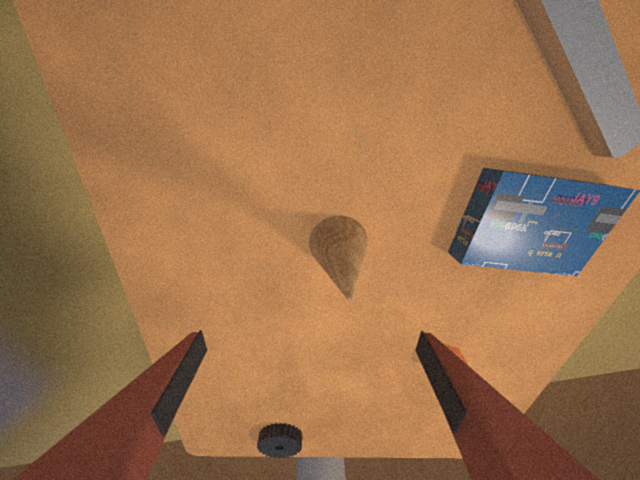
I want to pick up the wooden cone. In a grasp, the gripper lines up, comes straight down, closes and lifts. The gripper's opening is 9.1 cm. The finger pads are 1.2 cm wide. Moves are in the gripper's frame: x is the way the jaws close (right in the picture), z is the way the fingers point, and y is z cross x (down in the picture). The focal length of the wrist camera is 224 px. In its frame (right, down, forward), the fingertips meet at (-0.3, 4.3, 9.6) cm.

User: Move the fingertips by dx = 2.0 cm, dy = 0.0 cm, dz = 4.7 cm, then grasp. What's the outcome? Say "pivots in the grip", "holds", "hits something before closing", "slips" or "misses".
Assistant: holds
